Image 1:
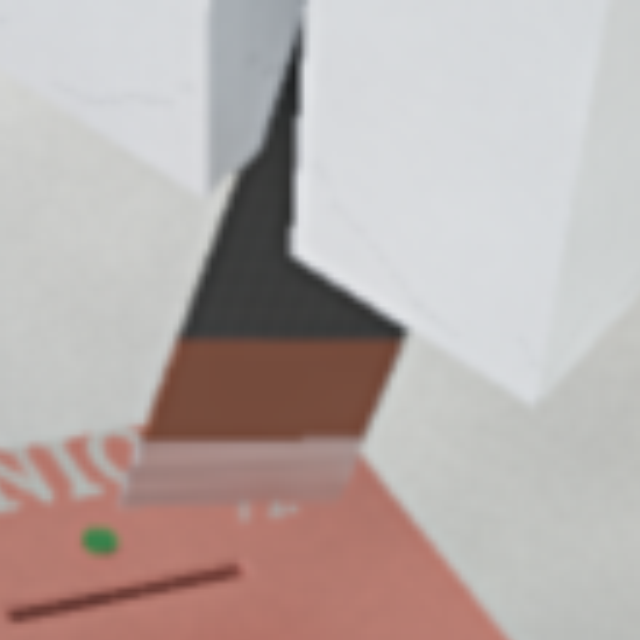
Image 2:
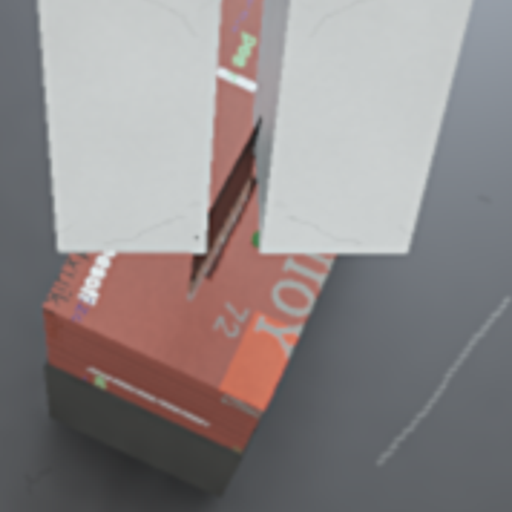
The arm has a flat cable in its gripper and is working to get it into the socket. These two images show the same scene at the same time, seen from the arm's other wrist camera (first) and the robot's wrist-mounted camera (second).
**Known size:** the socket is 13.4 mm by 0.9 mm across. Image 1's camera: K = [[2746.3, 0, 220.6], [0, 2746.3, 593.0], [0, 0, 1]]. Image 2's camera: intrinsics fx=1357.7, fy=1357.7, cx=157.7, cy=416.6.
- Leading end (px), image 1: (230, 502)
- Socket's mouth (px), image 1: (130, 588)
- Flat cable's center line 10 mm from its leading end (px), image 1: (293, 339)
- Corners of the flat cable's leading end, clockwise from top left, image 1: (117, 502), (334, 496), (338, 501), (120, 508)
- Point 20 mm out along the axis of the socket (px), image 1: (203, 263)
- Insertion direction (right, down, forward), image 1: [-0.19, 0.74, 0.64]
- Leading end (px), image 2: (217, 248)
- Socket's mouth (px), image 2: (231, 226)
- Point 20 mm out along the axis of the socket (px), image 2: (252, 151)
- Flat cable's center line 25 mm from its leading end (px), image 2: (228, 184)
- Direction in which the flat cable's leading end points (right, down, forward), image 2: [0.00, 0.10, 0.99]
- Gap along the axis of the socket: 4.7 mm
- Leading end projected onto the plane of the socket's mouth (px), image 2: (213, 263)
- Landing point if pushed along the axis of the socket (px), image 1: (212, 571)

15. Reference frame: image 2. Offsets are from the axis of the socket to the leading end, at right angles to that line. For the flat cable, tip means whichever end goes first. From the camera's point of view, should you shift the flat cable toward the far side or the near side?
The far side

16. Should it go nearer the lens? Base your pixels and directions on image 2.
No

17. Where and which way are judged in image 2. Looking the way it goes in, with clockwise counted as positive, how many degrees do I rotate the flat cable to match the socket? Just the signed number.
-3

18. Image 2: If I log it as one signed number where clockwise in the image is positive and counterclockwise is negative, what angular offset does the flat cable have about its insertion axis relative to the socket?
3°

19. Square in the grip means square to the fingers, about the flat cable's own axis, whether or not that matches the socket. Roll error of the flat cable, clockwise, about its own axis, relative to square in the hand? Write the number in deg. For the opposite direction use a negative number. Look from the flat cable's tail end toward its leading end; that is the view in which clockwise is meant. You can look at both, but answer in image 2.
28

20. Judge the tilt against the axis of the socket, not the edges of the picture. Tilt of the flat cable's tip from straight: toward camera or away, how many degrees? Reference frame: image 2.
Away, 8°

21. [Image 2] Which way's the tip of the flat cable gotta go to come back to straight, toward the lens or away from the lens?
Toward

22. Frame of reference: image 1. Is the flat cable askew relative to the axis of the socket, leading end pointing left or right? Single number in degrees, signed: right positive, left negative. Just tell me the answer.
-6

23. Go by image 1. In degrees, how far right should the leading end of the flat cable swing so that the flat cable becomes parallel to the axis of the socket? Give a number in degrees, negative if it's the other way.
6

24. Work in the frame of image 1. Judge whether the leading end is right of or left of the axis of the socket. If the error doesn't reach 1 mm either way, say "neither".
Right

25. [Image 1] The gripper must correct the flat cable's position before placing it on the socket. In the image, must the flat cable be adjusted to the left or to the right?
To the left
